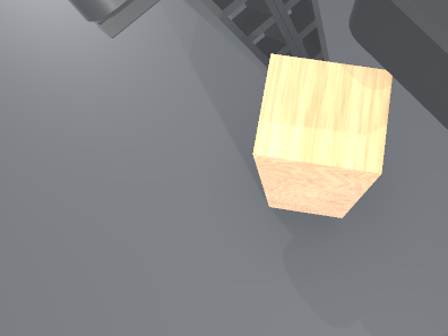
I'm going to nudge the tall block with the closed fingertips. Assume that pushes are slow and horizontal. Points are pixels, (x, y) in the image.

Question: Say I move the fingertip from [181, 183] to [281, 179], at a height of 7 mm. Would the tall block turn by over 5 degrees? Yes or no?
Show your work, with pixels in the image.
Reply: In the image, it goes mostly right.
The center of mass is at [315, 156]. Projected to the push's height, it's at [310, 178].
The push's line passes through the center of mass.
Pushing right, through the center of mass, slides it with almost no turn.
Answer: No
